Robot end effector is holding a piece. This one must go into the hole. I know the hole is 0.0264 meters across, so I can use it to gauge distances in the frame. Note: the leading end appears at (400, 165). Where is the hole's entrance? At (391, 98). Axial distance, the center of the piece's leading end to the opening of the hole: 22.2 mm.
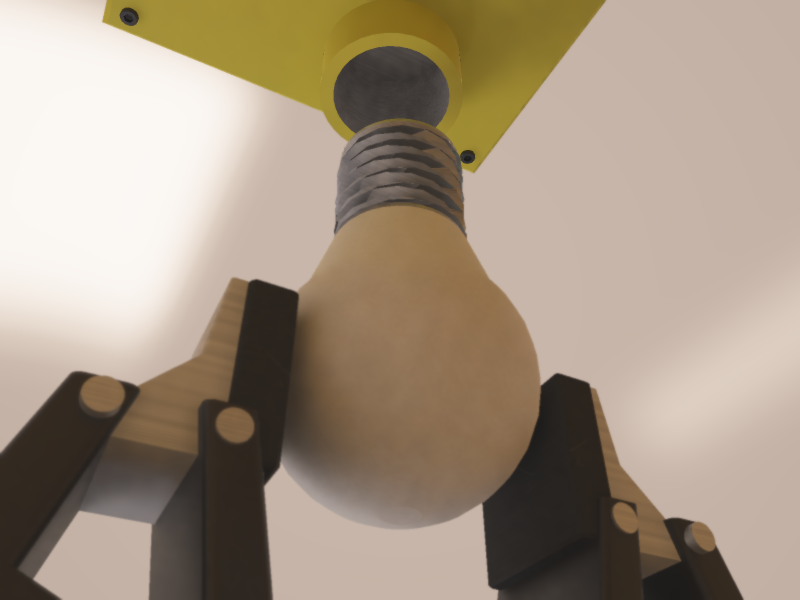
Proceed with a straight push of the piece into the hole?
No. Move the piece 2.0 mm left and 0.9 mm towards the camera. Then slide it straight in.
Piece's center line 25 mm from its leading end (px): (400, 252)
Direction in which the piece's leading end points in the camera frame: [0.00, -0.77, 0.64]
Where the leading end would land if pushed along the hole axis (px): (400, 101)
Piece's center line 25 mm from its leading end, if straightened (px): (400, 252)
